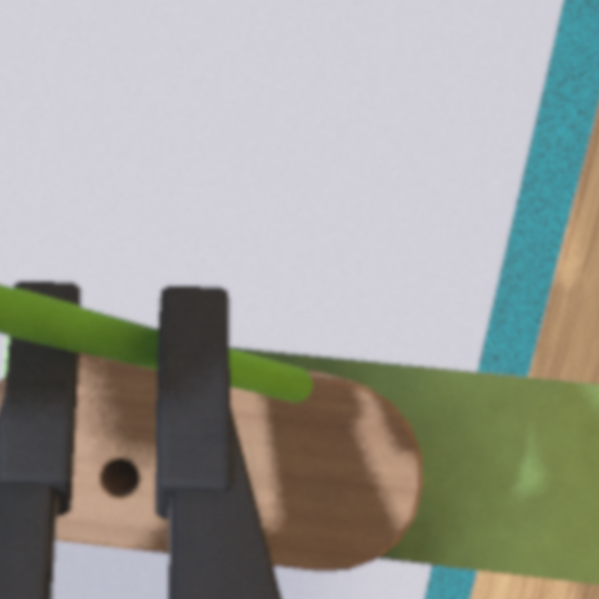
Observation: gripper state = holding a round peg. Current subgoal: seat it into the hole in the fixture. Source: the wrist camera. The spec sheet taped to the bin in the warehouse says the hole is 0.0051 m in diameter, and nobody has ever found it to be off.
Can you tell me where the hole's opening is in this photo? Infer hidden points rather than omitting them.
(120, 478)
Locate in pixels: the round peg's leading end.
(296, 385)
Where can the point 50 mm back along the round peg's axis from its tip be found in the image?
(51, 322)
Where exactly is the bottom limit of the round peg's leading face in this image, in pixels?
(295, 402)
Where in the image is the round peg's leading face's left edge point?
(280, 386)
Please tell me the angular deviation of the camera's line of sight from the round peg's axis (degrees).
27°
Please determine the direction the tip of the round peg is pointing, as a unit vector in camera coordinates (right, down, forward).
[0.57, 0.13, 0.81]
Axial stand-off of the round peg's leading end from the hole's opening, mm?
Unclear when looking along the axis: roughly 1 to 19 mm. A side view would help.
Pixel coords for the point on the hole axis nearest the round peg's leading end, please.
(116, 482)
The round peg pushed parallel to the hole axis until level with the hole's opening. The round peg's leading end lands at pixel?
(293, 383)
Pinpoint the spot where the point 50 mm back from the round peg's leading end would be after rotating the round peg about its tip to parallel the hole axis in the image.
(327, 406)
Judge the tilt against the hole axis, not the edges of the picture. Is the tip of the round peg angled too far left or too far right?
Too far right
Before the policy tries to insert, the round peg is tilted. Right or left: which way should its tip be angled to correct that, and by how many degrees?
Left, 29 degrees
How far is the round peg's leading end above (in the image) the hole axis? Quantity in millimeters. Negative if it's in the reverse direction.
12.0
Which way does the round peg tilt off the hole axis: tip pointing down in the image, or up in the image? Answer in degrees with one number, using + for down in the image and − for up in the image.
8
